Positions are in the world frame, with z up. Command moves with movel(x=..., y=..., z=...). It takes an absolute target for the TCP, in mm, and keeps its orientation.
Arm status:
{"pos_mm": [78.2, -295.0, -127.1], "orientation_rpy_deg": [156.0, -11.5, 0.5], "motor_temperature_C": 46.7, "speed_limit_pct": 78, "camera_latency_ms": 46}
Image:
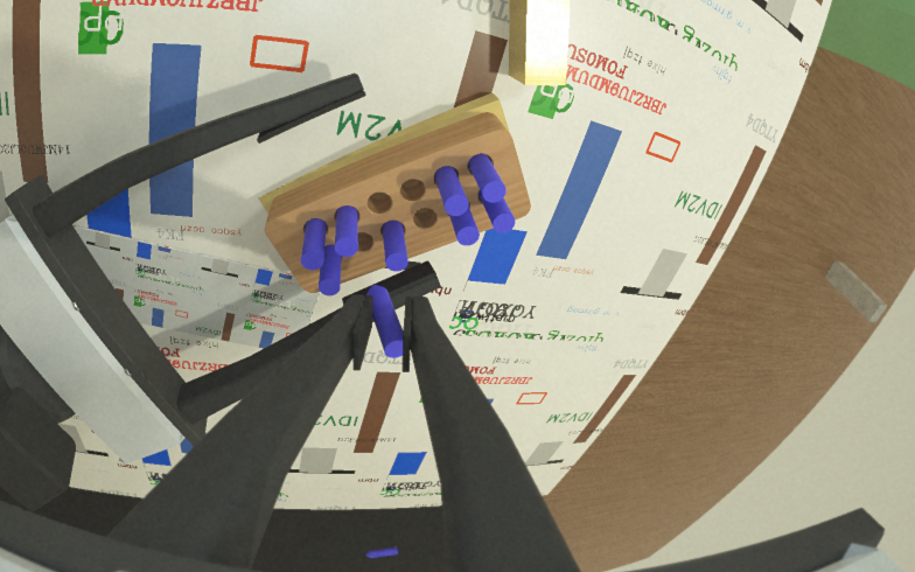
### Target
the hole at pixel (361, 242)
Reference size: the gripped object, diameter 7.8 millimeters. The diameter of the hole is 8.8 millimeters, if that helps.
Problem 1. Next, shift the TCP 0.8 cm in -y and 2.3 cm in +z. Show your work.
Now at [78.2, -295.0, -127.1]
Move by [0.0, -8.0, 23.0]
x: 78.2 + 0.0 = 78.2
y: -295.0 - 8.0 = -303.0
z: -127.1 + 23.0 = -104.1
So: movel(x=78.2, y=-303.0, z=-104.1)
